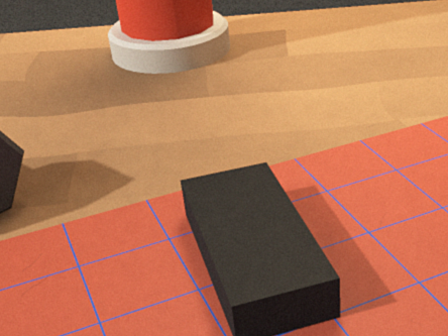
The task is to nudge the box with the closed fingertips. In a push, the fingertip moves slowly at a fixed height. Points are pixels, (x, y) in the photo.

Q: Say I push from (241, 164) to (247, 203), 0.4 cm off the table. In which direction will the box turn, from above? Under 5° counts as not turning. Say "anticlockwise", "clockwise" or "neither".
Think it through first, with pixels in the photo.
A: In the photo, it goes mostly down.
The center of mass is at (253, 242). Projected to the push's height, it's at (254, 253).
The push's line passes through the center of mass.
Pushing down, through the center of mass, slides it with almost no turn.
Answer: neither
